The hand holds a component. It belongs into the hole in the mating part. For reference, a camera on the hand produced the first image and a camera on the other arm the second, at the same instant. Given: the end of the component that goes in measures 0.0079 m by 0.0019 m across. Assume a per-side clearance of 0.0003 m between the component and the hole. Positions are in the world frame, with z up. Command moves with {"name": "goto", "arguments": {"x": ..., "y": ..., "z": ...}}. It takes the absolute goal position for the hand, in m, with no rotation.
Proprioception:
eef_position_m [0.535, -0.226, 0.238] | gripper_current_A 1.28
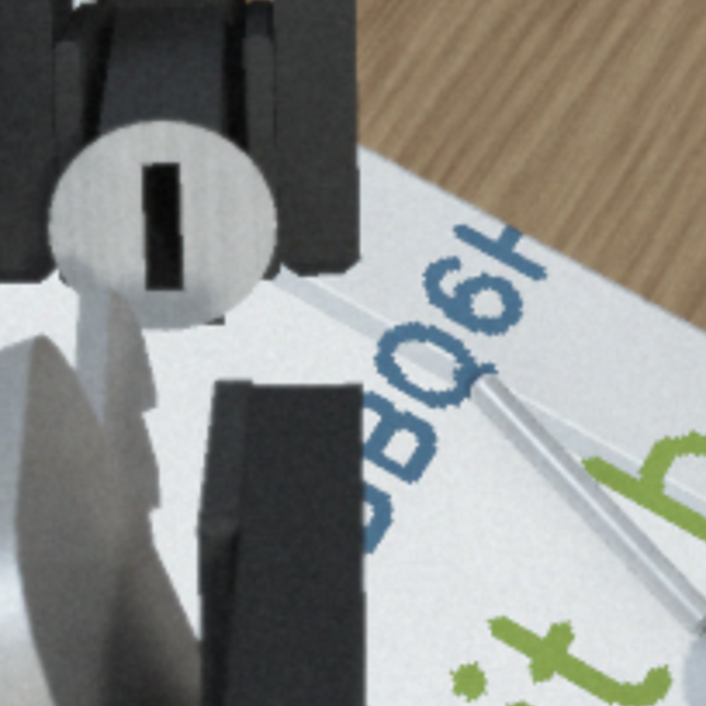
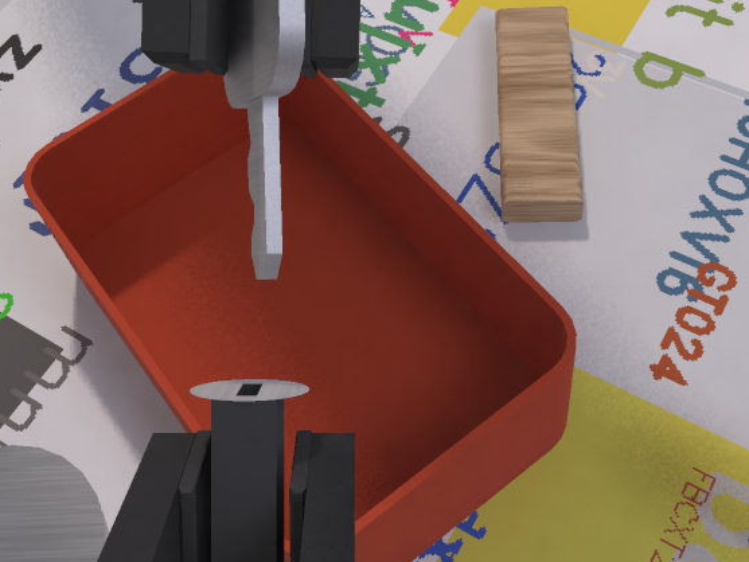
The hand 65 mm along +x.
{"name": "goto", "arguments": {"x": 0.600, "y": -0.226, "z": 0.238}}
